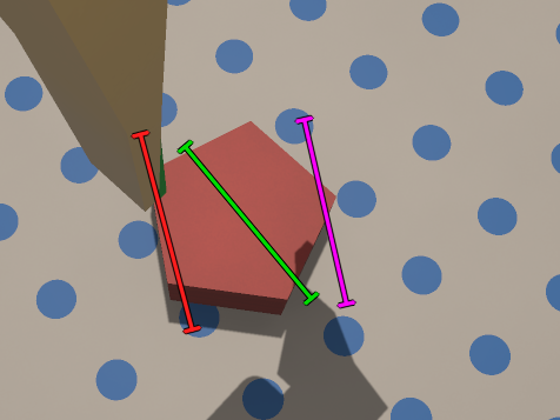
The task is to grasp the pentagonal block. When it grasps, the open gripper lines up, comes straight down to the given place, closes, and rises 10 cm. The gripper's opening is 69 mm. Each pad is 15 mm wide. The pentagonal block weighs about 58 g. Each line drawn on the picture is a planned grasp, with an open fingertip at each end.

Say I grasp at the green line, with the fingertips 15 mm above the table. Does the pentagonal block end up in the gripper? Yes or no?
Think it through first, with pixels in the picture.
Open fingertips: [185, 146] and [311, 298]
Way in: clear.
The fingers overlap it by 10 mm from their tips.
Width at the pads: 59 mm
Once gripped, the pads press on it about 20° from head-on.
Weight: about 58 g
Center of mass: [236, 224], 3 mm horizontally from the middle of where it's gripped
The pads can hold that.
Answer: Yes
